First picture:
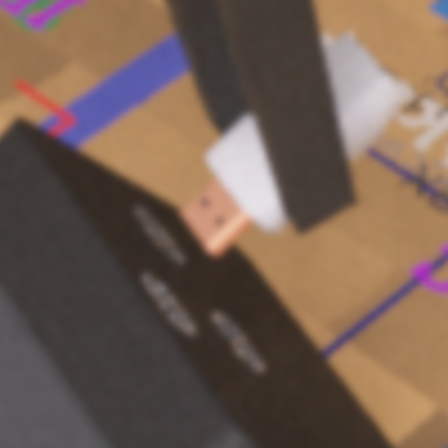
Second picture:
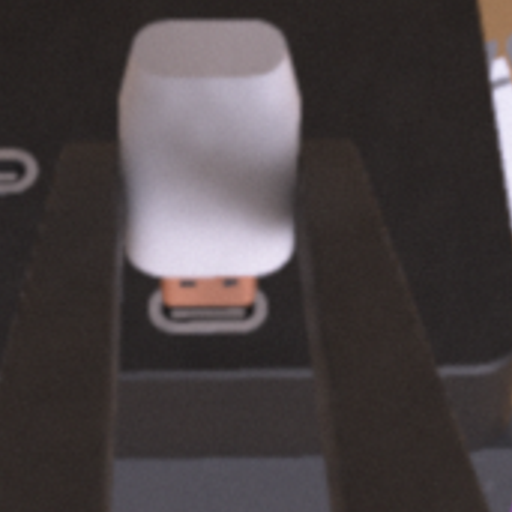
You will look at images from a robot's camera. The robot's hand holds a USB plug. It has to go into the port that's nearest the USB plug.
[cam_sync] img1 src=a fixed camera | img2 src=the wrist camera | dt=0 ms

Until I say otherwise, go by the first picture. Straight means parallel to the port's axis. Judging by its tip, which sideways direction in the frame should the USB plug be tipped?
Right

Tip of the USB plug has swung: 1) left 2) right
1

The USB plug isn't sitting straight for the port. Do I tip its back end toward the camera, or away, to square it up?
Toward

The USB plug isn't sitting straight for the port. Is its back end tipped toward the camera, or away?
Away

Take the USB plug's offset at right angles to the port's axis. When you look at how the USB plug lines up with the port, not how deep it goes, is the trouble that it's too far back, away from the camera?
No

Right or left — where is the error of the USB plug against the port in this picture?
Left
